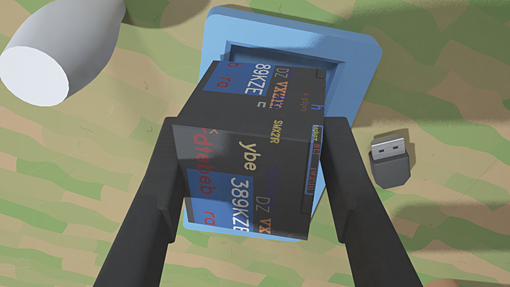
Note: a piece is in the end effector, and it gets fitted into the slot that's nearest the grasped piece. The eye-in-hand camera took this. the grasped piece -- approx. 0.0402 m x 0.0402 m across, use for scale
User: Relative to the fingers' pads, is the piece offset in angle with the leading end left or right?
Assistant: Right
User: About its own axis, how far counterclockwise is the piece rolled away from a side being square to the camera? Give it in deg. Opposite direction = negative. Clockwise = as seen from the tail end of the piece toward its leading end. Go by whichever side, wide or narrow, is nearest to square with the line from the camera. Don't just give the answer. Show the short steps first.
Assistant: Across its leading end, its midline runs from (218, 107) to (318, 117)
Square to the camera, that would run from (218, 98) to (316, 126)
So it's rolled about 12° counterclockwise
Answer: 12
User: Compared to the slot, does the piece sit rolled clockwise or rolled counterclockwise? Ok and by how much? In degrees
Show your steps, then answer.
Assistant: Across its leading end, its midline runs from (218, 107) to (318, 117)
Matched to the slot, that would run from (218, 99) to (316, 125)
So it's rolled about 11° counterclockwise
Answer: 11° counterclockwise
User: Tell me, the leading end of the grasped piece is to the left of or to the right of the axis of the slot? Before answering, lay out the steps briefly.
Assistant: Leading end at (267, 112), slot at (273, 103)
Gap along the axis ≈ 7.3 mm
Pushed straight in, it lands at (266, 102)
Its miss has a component of 6.9 px left
Scale that way ≈ 2.49 px/mm
Offset = 6.9 / 2.49 = 2.8 mm
Answer: Left
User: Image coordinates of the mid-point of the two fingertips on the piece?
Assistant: (255, 133)
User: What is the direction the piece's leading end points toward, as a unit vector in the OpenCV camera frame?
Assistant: [0.19, -0.60, 0.78]
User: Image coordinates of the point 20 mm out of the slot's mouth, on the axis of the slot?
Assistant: (276, 132)
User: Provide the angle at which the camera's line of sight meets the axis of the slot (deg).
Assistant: 32
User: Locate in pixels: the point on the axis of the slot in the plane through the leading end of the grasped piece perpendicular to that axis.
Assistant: (274, 113)
